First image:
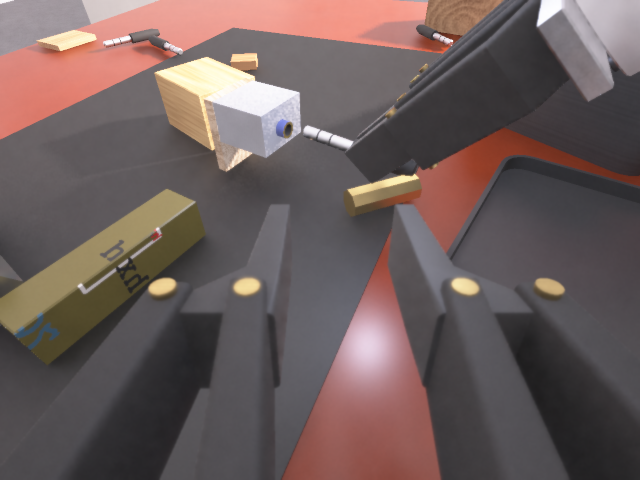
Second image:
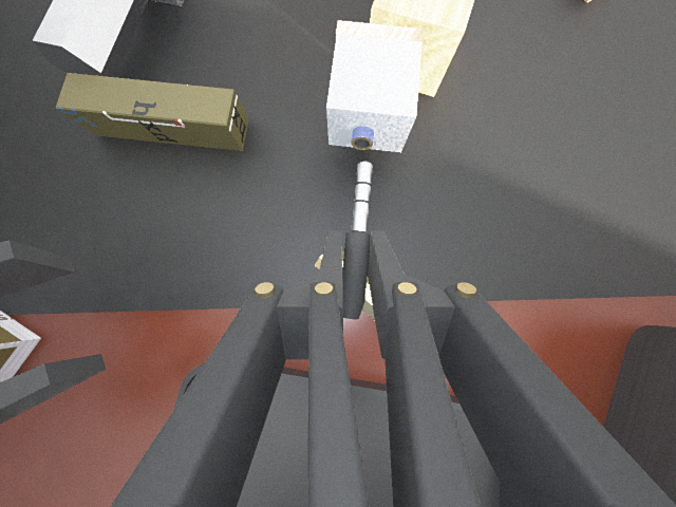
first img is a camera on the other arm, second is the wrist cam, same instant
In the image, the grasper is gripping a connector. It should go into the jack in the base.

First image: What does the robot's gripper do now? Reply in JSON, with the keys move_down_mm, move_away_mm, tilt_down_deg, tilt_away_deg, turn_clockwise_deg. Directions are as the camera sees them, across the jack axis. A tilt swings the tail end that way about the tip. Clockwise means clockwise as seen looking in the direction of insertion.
{"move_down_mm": 2.2, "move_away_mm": -1.3, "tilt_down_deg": -2, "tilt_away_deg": -3, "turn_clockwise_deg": 0}
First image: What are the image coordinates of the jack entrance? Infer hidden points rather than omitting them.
[288, 130]
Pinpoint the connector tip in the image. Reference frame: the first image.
[304, 130]
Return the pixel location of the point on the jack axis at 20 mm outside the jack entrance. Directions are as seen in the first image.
[318, 139]
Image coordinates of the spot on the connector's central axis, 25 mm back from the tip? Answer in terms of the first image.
[345, 145]
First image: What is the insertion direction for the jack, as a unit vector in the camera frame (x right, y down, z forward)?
[-0.84, -0.36, 0.39]
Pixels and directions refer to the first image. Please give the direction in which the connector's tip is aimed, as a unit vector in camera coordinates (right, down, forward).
[-0.85, -0.40, 0.34]
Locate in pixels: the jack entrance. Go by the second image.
[361, 143]
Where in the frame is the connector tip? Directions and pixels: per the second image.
[365, 163]
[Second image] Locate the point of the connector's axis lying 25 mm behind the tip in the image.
[359, 222]
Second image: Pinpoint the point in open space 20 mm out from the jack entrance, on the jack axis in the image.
[357, 187]
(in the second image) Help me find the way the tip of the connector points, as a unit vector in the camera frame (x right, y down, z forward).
[0.10, -0.99, 0.11]
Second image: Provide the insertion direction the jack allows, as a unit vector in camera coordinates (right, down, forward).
[0.12, -0.98, 0.17]
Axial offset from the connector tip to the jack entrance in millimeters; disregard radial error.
9.6 mm
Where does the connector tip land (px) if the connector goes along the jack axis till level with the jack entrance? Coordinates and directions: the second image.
[367, 142]
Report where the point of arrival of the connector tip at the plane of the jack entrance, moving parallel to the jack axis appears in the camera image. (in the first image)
[290, 126]
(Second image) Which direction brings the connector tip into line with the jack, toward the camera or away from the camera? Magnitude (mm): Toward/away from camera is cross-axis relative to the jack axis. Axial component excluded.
Away, 1.0 mm
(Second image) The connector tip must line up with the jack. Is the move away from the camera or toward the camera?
Away
